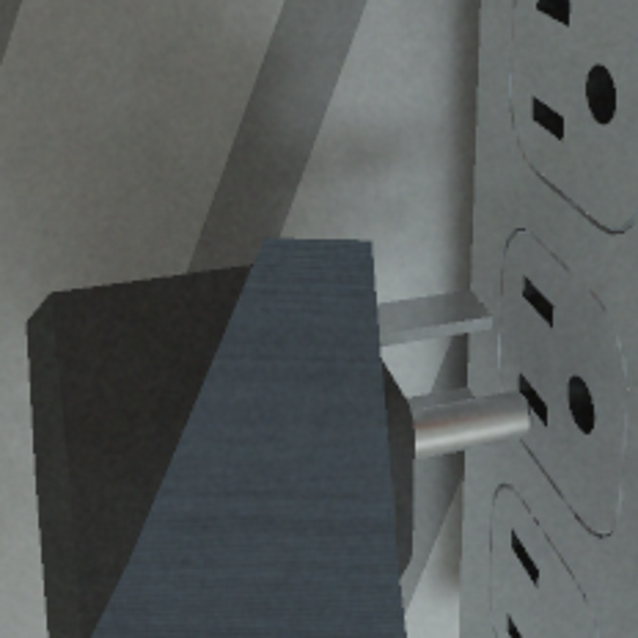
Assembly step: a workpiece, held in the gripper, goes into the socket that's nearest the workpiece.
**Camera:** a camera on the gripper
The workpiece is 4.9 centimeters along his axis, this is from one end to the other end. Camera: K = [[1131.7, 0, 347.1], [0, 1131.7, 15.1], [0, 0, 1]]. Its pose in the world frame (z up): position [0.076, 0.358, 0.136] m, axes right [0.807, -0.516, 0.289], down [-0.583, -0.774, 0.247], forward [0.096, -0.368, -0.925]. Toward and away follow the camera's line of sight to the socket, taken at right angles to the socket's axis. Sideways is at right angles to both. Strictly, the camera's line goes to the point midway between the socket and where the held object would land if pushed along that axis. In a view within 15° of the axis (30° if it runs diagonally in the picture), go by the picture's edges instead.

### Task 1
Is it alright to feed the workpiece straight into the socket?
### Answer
Yes. It's lined up and straight, so push it straight in.
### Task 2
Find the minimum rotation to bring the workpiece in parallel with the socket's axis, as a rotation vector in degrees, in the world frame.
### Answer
[0, 0, 0]
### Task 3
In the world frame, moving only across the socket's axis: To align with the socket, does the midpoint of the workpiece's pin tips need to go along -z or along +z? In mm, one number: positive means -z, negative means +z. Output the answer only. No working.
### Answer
-0.2
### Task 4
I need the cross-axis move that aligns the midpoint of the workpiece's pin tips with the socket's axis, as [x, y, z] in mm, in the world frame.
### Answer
[0.0, 0.0, 0.2]
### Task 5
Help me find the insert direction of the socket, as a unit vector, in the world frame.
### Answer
[0.84, -0.54, 0.00]
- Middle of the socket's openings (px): (555, 374)
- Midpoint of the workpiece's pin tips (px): (500, 382)
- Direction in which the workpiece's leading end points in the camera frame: [0.96, -0.07, 0.28]
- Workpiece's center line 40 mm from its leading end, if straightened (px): (133, 447)
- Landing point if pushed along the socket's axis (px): (554, 373)
